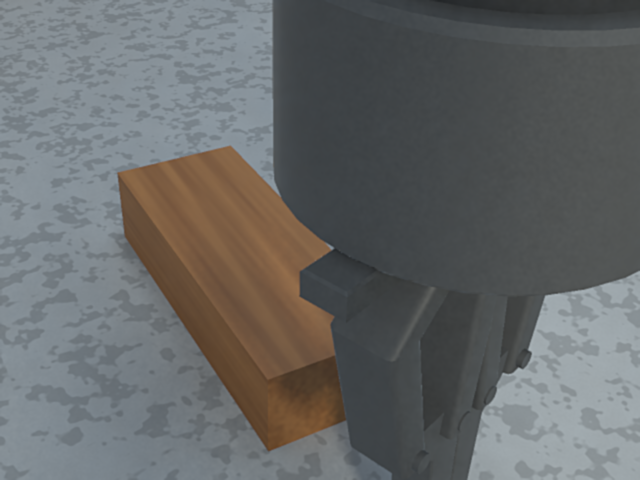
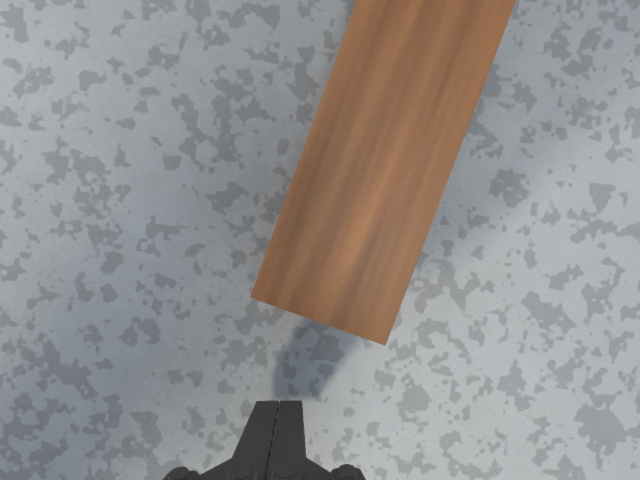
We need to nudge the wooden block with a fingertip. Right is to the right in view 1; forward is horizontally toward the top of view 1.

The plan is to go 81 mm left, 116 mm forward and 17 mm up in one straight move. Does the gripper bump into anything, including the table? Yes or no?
Yes
